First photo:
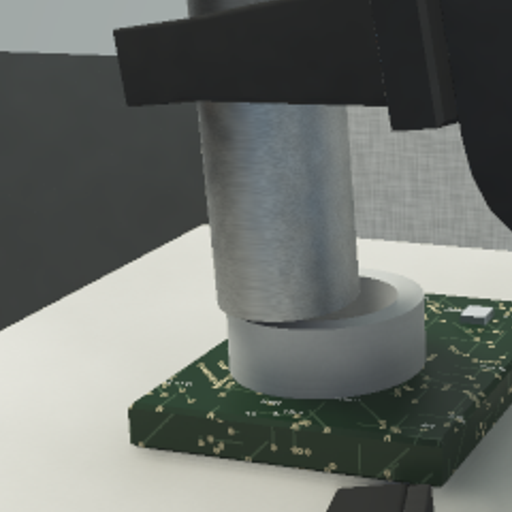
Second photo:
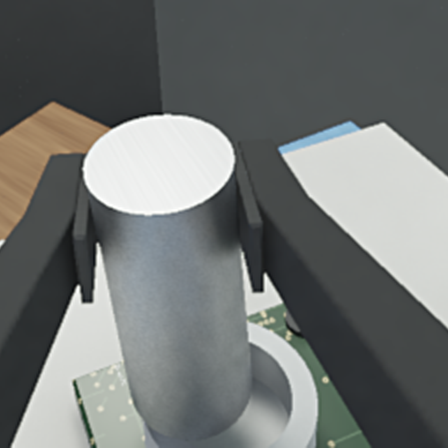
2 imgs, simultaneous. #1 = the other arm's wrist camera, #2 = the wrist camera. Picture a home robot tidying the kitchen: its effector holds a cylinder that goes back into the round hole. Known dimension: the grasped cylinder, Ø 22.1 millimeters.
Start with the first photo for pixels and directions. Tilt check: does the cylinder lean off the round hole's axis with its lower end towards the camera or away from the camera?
away
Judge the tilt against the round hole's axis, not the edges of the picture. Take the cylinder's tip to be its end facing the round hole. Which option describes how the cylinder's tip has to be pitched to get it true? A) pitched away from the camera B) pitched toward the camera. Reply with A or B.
B
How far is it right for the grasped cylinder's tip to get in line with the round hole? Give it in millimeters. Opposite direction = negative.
+5.7
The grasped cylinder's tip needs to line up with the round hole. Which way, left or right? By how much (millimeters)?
5.7 mm right
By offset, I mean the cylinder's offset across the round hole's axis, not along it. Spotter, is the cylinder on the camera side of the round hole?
Yes
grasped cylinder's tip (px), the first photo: [289, 295]
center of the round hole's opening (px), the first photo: [325, 296]
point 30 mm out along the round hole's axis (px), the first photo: [318, 111]
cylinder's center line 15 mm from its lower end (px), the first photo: [281, 203]
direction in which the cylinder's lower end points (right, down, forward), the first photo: [0.03, 0.96, 0.29]
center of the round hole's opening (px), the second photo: [226, 392]
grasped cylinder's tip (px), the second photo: [190, 379]
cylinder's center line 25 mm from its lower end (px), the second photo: [175, 281]
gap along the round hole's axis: 1.6 mm
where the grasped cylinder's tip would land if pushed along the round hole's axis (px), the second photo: [190, 385]
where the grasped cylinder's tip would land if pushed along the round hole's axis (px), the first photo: [289, 305]
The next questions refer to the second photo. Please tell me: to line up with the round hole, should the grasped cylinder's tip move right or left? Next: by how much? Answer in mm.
6.4 mm right
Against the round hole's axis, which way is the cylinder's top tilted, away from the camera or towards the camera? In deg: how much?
0 deg
